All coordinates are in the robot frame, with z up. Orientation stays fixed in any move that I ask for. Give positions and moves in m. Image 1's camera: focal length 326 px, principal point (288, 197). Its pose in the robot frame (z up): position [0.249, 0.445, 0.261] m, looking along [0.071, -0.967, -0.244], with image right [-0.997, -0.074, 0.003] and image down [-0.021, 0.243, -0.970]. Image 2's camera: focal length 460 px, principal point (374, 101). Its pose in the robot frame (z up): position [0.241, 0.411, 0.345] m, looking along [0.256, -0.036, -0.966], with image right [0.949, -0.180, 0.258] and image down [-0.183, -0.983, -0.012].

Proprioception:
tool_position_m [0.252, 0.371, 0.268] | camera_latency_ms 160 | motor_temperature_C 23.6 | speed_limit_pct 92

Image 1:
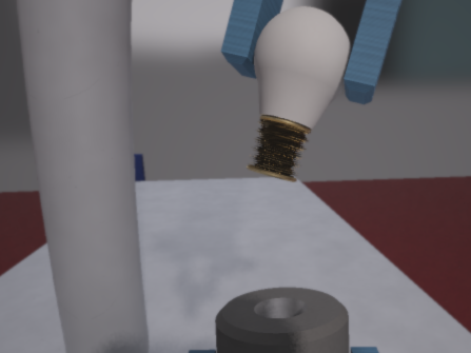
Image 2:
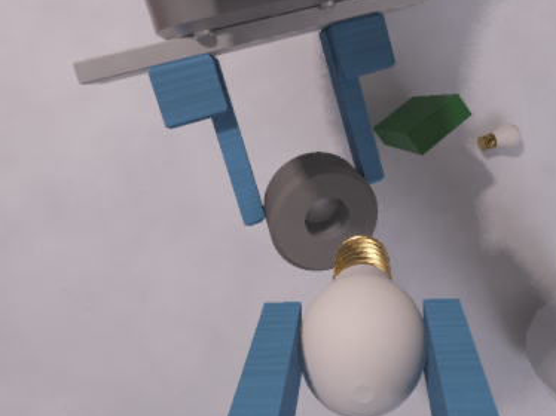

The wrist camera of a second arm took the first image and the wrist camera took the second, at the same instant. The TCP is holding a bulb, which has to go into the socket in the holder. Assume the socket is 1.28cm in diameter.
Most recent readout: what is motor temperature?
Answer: 23.6 C

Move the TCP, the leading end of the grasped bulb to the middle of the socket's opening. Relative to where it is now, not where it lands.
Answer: [-0.002, 0.002, -0.032]
